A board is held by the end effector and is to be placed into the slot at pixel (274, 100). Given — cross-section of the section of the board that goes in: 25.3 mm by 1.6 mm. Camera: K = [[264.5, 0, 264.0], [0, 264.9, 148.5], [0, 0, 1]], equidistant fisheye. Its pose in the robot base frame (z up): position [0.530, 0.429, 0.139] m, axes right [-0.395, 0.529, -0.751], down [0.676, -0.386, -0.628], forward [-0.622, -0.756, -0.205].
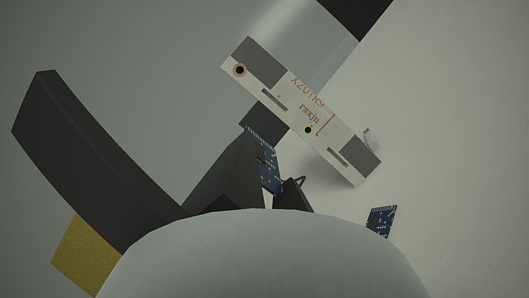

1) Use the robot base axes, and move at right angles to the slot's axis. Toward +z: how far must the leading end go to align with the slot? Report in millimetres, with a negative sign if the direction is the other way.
0.2
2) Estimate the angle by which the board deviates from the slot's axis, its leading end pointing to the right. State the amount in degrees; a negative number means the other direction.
-3.6
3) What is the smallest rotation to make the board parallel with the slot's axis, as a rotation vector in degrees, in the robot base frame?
[10, -13, 13]
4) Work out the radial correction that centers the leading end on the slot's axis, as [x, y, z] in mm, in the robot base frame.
[-11.5, 14.6, 0.2]
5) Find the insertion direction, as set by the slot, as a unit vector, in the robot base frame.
[-0.78, -0.62, 0.00]
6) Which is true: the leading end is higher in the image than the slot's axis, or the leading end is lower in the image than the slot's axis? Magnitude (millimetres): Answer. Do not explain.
lower, 14.1 mm
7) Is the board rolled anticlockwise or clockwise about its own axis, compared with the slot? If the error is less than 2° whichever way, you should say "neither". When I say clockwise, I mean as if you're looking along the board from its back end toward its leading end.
clockwise
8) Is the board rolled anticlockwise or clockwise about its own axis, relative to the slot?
clockwise
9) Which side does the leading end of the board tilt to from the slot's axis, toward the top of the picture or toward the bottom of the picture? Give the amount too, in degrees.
up, 20.9°
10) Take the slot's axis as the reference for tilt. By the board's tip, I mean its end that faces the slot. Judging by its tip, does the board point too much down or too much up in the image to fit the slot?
up
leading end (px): (260, 138)
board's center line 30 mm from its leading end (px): (264, 174)
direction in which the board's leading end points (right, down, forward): [-0.08, -0.61, 0.79]
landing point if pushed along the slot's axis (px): (260, 117)
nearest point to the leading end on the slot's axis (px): (281, 114)
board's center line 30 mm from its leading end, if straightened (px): (260, 154)
